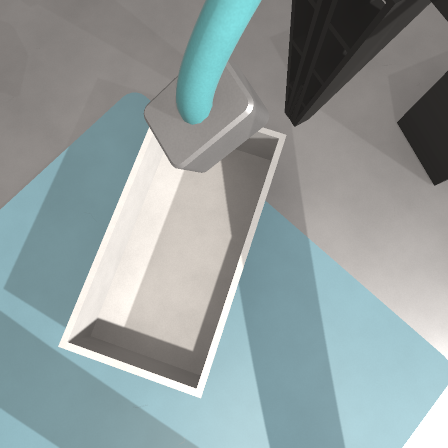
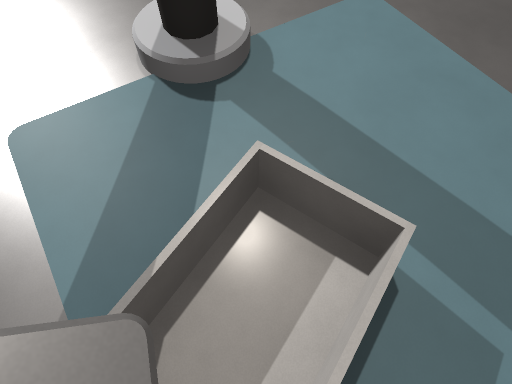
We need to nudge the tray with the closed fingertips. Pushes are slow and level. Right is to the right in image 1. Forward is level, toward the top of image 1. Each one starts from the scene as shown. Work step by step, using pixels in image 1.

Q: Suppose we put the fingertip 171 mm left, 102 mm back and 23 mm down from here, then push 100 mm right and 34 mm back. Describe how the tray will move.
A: Center of mass: (184, 240)
Path: (40, 271) to (188, 323)
Looking along the push, its line passes 50 mm right of the center of mass.
Pushing on the right turns it counterclockwise.
Answer: It slides, and turns counterclockwise by about 40° (seen from above).

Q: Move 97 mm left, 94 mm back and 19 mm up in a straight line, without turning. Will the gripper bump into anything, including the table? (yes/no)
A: Path of the gripper's tip: (296, 115) to (139, 250)
Height above the table: 38 mm to 57 mm
After 10 mm, a finger hits the tray at (284, 134).
Answer: yes

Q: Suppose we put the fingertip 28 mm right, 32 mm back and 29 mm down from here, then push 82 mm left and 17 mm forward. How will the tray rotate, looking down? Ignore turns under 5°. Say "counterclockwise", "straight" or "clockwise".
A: Center of mass: (184, 240)
Path: (328, 176) to (216, 154)
Looking along the push, its line passes 69 mm right of the center of mass.
Pushing on the right turns it counterclockwise.
Answer: counterclockwise

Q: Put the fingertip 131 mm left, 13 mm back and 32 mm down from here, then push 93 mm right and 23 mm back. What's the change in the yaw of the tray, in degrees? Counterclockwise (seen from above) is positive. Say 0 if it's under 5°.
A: Center of mass: (184, 240)
Path: (113, 152) to (238, 182)
Looking along the push, its line passes 53 mm left of the center of mass.
Pushing on the left turns it clockwise.
Answer: -39

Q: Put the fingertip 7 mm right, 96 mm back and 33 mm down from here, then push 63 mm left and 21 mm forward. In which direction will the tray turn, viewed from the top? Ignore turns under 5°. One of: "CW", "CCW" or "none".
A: Center of mass: (184, 240)
Path: (302, 264) to (213, 234)
Looking along the push, its line passes 13 mm right of the center of mass.
Pushing on the right turns it counterclockwise.
Answer: CCW
